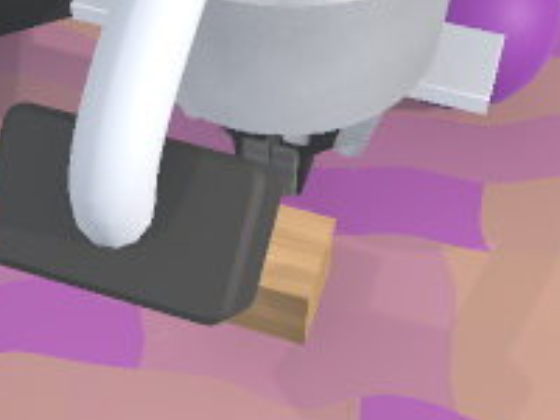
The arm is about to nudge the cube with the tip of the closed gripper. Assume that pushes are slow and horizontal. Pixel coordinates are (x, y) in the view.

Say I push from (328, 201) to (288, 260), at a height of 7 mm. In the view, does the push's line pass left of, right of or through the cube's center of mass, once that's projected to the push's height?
Through it

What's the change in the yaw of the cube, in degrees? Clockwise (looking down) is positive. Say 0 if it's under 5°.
0
